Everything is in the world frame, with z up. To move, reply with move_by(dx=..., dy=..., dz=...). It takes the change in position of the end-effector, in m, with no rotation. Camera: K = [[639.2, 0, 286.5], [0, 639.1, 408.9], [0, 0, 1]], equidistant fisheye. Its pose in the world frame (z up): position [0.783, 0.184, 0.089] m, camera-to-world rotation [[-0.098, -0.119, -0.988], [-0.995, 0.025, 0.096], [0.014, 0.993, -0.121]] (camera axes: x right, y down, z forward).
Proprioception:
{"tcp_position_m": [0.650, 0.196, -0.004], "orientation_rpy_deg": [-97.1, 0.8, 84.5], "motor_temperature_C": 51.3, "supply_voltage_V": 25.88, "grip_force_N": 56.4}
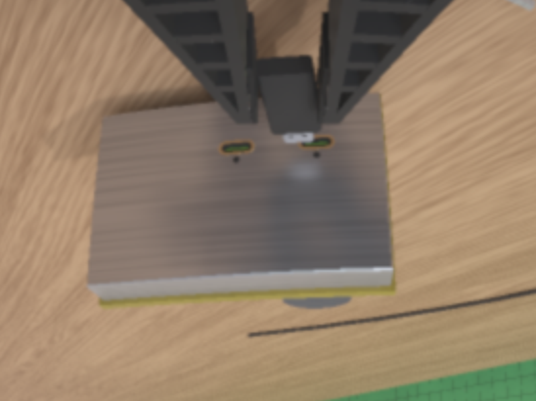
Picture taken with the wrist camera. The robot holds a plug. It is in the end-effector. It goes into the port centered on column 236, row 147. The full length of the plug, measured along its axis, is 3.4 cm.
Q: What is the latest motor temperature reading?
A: 51.3 C

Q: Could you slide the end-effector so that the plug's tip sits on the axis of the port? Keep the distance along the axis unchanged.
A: move_by(dx=0.000, dy=0.019, dz=-0.003)
